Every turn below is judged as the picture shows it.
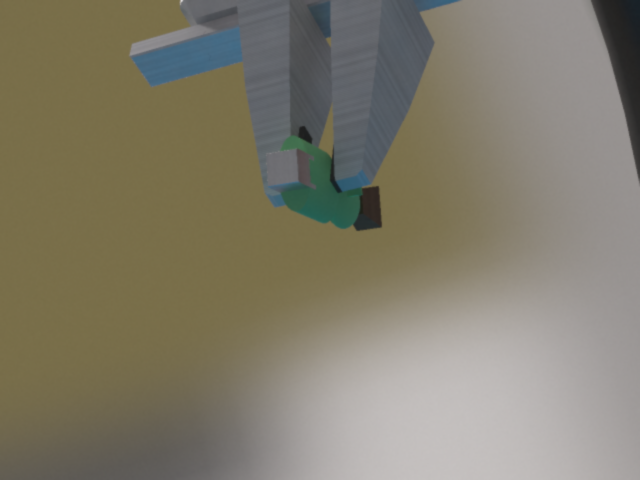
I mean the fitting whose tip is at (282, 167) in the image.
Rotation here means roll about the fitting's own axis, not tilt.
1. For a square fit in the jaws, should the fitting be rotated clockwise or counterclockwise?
Counterclockwise
